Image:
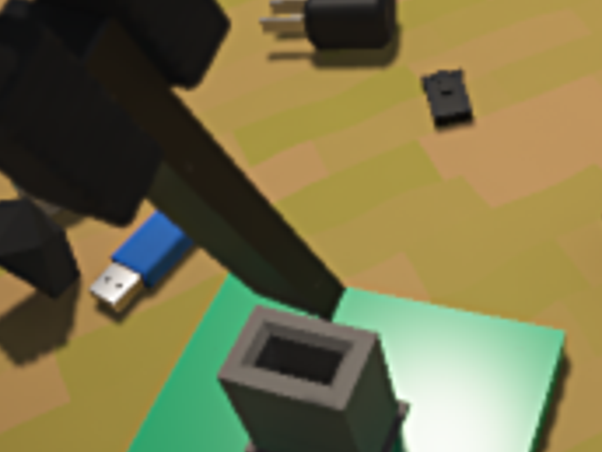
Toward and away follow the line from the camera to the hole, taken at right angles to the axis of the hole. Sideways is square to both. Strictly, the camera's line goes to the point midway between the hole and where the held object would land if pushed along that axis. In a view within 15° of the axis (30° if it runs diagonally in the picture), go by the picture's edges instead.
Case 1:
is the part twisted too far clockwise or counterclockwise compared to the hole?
clockwise
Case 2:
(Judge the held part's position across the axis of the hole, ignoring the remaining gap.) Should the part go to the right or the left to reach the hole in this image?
The left
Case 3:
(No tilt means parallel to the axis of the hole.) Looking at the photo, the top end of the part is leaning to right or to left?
left
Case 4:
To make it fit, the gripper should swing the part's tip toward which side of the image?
Left
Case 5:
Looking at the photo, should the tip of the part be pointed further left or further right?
It should be pointed further left.
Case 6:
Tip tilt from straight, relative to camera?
16.9° away from the camera.
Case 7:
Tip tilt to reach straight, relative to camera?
16.9° toward the camera.
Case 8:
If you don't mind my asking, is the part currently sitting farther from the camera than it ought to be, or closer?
closer
